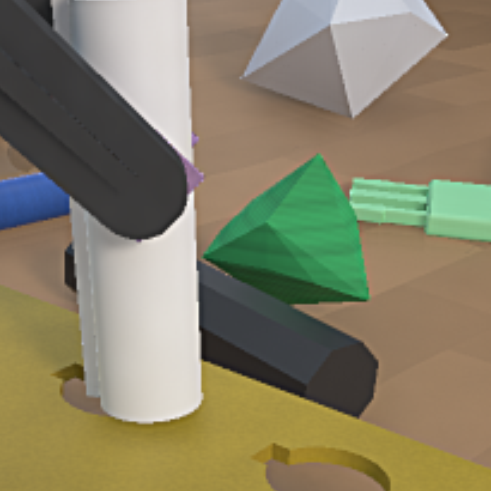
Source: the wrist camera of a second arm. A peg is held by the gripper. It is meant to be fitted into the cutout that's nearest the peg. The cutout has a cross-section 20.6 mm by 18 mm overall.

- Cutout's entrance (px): (115, 390)
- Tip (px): (151, 399)
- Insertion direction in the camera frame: [-0.04, 0.86, 0.50]
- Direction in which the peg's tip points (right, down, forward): [0.06, 0.88, 0.47]
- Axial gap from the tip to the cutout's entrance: 1.2 mm
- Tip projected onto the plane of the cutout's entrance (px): (151, 406)
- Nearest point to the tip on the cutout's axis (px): (116, 383)
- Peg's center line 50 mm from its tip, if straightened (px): (167, 72)
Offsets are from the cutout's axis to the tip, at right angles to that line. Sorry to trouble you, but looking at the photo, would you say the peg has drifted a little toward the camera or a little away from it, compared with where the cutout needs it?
toward
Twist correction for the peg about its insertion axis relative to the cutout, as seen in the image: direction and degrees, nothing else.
clockwise 12°
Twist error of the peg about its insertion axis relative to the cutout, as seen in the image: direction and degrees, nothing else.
counterclockwise 12°
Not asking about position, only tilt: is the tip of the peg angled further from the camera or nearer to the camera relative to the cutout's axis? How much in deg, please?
Nearer, 2°
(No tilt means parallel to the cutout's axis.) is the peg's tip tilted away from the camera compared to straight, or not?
no
